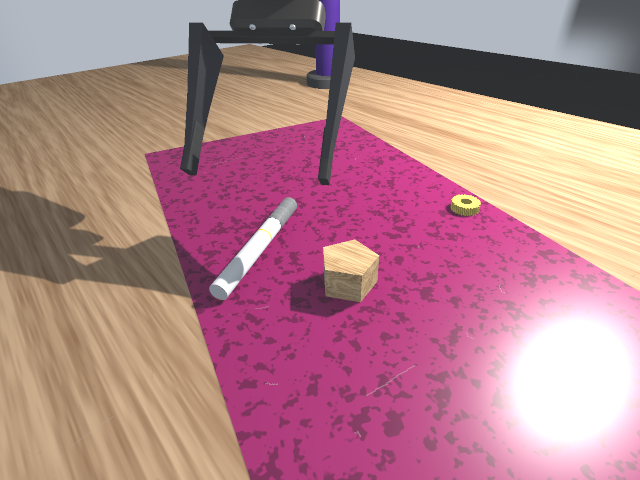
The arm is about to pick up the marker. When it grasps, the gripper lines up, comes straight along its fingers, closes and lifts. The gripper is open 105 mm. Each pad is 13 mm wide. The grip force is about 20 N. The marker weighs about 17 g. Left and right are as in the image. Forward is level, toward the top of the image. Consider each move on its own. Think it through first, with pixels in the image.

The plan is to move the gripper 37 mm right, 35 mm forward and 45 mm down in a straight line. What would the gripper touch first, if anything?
Path of the gripper's tip: [254, 177] to [304, 202]
Height above the table: 78 mm to 33 mm
Nothing is in the way.
Answer: Nothing

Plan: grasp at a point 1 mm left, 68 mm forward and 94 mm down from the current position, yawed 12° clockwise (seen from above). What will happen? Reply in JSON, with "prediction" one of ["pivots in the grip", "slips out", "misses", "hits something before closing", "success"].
Open fingertips: [231, 218] and [317, 238]
Their height above the table: -17 mm
Way in: a finger hits the table at [332, 212].
Answer: {"prediction": "hits something before closing"}
